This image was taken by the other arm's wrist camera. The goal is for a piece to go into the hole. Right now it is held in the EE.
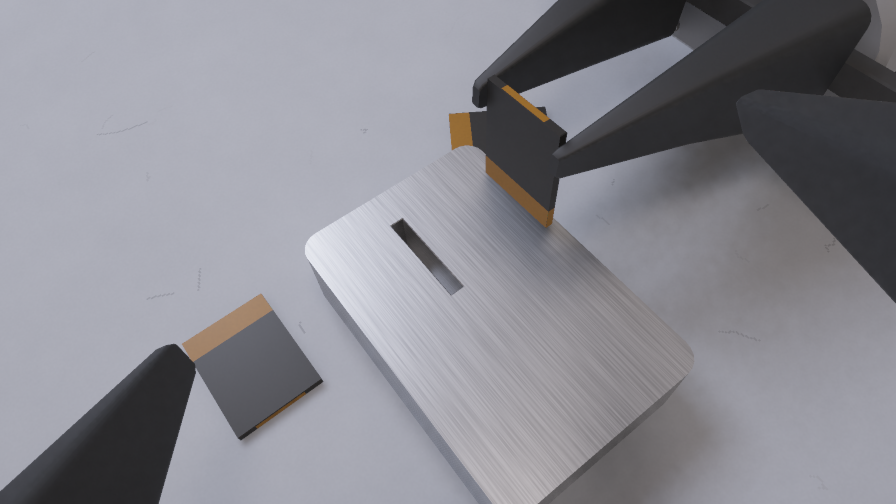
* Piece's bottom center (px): [517, 197]
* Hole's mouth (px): [425, 255]
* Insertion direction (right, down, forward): [0.04, 0.53, 0.85]
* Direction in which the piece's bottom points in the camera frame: [0.04, 0.57, 0.82]
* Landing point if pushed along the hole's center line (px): [517, 199]
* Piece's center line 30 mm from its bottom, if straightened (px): [525, 115]
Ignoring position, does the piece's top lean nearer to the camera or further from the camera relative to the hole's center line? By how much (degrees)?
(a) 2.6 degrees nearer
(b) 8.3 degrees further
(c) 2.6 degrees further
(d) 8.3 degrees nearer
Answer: c
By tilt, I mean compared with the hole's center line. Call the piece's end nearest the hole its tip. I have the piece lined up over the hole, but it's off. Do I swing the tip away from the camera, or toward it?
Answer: Away from the camera.
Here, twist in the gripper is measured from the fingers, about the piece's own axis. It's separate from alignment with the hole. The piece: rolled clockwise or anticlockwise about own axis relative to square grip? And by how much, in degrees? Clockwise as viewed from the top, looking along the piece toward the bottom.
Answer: 0.0 degrees
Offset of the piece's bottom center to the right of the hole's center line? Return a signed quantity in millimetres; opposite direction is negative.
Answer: +23.5
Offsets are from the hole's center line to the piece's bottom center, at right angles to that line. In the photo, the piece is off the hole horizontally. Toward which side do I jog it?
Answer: The left side
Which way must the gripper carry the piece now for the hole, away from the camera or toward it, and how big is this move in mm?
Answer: Toward the camera, 16.9 mm.
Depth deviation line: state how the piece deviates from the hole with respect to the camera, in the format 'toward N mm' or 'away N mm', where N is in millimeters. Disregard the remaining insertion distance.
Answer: away 16.9 mm
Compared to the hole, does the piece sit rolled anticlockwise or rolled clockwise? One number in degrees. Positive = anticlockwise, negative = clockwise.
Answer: 0.0
